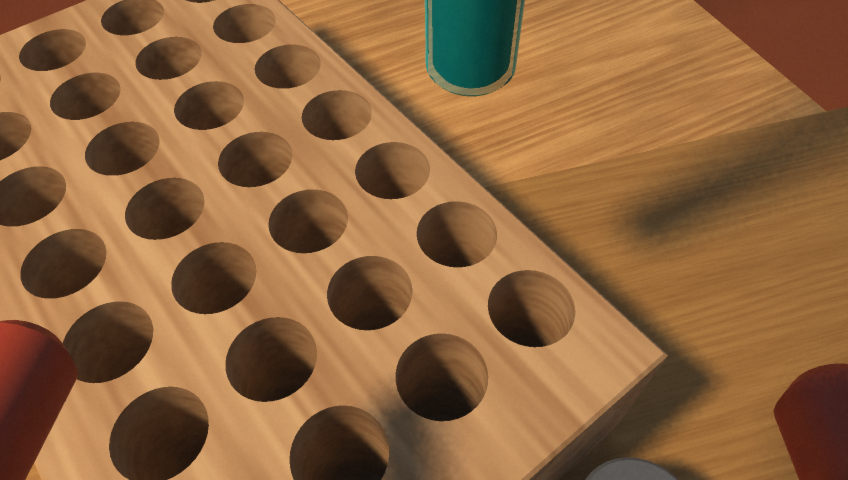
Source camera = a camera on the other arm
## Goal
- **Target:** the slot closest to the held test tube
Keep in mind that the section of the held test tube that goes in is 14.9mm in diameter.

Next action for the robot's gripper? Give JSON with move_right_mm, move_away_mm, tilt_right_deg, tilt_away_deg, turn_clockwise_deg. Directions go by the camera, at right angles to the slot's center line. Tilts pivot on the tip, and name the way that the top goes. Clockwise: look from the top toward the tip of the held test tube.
{"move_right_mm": -0.8, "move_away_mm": -0.6, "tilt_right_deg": 0, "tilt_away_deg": 0, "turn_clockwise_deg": 0}
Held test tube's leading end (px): (470, 68)
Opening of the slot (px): (456, 233)
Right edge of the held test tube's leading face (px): (510, 69)
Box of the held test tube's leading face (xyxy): [430, 41, 510, 96]
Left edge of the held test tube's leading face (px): (430, 66)
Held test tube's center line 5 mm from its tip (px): (471, 43)
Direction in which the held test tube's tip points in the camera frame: [0.02, 0.56, 0.83]
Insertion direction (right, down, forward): [0.01, 0.56, 0.83]
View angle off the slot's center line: 35°
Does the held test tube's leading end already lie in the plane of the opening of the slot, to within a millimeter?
No
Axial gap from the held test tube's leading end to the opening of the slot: 4.72 cm
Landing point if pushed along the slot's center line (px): (460, 231)
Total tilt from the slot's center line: 0°
